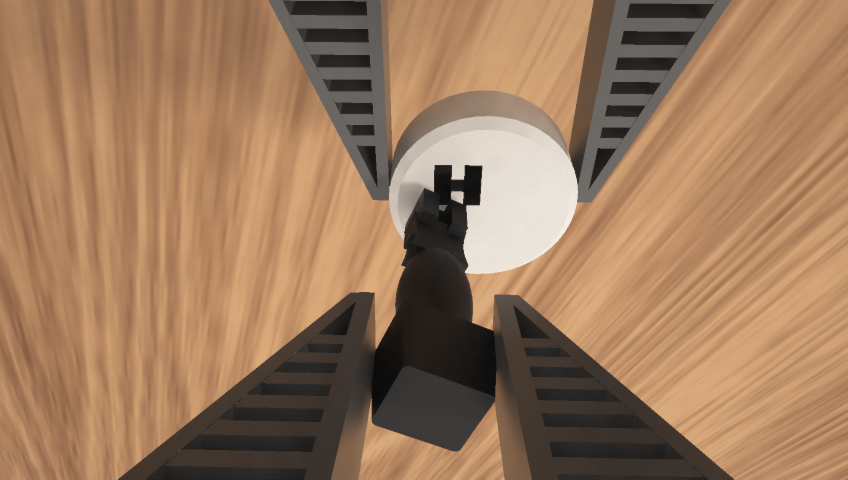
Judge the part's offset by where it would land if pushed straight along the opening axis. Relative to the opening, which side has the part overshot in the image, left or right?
Left

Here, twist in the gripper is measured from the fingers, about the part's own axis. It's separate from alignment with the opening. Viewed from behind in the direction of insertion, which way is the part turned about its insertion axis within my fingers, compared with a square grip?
Clockwise

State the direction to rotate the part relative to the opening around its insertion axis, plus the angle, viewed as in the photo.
counterclockwise, 24.2°

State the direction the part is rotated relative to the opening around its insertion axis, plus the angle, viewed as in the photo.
clockwise, 24.2°

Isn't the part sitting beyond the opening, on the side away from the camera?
Yes

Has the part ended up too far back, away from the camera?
Yes

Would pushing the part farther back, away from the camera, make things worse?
Yes

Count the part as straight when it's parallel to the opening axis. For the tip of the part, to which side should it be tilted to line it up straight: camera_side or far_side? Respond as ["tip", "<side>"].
["tip", "camera_side"]

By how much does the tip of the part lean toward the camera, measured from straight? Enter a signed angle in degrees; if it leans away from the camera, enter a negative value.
-5.4°

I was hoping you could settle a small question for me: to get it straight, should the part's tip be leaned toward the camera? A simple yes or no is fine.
Yes
